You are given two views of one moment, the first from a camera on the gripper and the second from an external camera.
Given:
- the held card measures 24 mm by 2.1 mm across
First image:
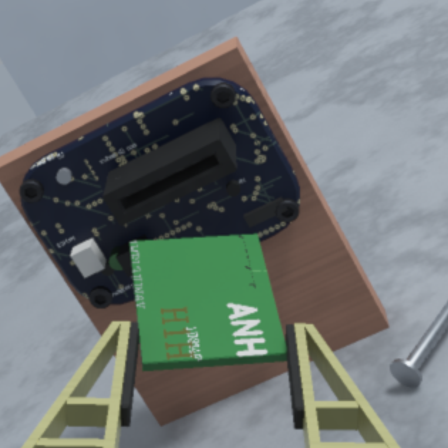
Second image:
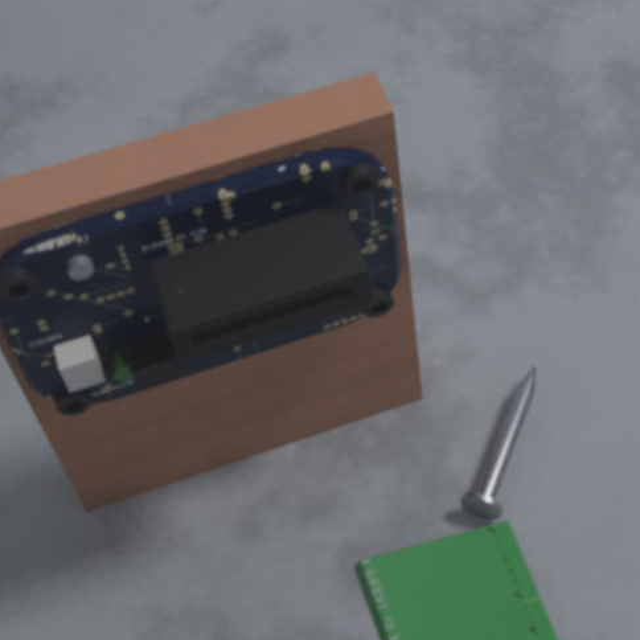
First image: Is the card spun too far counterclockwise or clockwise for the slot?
Clockwise

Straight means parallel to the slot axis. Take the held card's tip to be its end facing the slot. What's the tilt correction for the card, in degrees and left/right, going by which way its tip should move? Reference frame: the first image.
9° right

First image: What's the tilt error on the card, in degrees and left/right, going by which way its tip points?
9° left

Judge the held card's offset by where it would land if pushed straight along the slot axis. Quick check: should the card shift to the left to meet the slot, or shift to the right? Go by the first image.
It should shift to the left.

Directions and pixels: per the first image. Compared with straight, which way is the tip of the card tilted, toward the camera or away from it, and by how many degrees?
Toward the camera, 11°

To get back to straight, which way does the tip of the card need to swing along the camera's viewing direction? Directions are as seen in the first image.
Away from the camera

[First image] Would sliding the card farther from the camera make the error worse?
No
